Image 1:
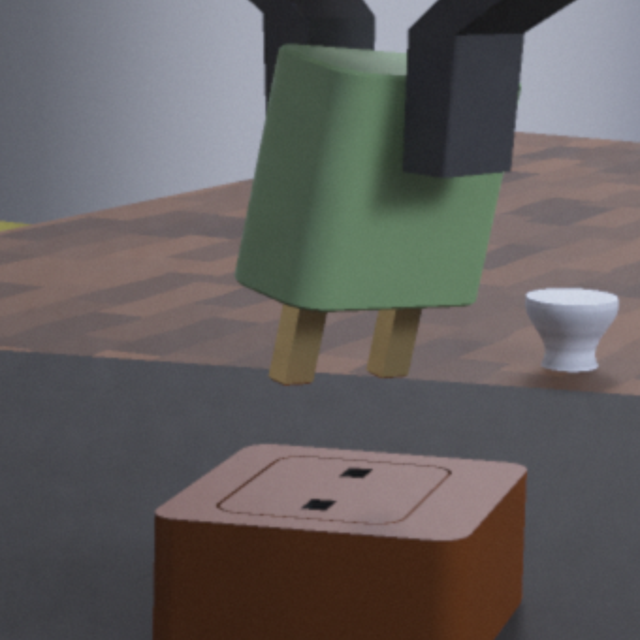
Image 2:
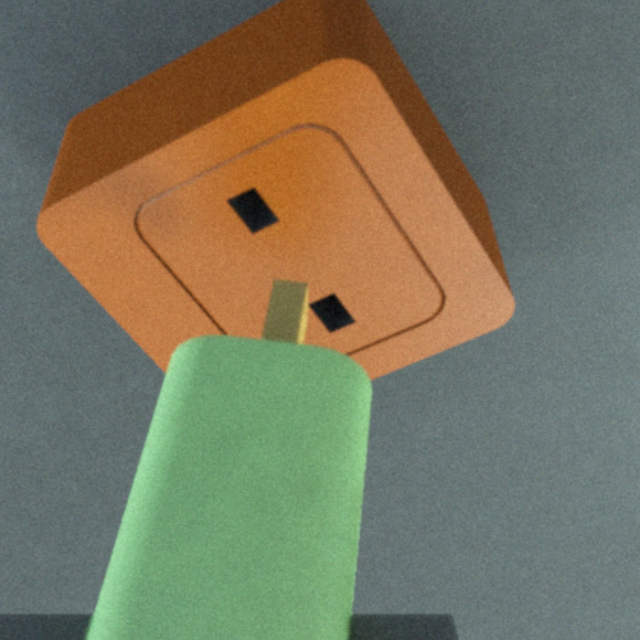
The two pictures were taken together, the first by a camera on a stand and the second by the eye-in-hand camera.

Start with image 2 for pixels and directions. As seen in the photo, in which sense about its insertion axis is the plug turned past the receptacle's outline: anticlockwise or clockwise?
clockwise
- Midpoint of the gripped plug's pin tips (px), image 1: x=339, y=378
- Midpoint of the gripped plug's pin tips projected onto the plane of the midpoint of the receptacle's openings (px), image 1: x=336, y=490
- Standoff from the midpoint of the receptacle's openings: 19 mm
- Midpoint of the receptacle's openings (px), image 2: x=294, y=264
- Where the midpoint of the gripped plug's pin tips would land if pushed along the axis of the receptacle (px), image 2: x=289, y=258
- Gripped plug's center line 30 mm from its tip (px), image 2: x=249, y=582
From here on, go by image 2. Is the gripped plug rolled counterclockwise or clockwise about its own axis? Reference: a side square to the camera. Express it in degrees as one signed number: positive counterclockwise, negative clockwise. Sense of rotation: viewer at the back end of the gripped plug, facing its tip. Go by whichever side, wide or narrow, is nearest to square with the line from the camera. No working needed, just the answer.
6.5
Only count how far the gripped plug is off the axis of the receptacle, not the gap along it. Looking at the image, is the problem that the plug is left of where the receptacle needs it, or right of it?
It's left of it.
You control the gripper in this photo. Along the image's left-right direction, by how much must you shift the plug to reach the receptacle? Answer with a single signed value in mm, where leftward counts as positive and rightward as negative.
-1 mm
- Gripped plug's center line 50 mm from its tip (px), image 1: x=398, y=92
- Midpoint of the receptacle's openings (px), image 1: x=338, y=488
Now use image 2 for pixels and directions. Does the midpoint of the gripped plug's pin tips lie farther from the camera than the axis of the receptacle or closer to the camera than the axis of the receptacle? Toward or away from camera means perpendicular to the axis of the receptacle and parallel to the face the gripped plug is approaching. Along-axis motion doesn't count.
Closer
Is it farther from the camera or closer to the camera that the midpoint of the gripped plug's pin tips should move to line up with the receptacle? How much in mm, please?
Farther, 1 mm
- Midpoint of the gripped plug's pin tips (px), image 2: x=290, y=357
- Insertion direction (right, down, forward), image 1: [-0.05, 0.99, 0.12]
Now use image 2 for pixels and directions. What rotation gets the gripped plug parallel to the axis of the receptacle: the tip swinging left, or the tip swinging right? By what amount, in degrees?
Left, 8.9°
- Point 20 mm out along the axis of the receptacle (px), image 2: x=296, y=367
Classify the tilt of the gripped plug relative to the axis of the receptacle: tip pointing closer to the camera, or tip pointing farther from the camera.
Closer
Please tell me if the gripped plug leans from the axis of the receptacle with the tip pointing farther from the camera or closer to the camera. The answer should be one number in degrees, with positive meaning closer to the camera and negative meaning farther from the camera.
4.7
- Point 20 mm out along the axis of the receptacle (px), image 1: x=341, y=373
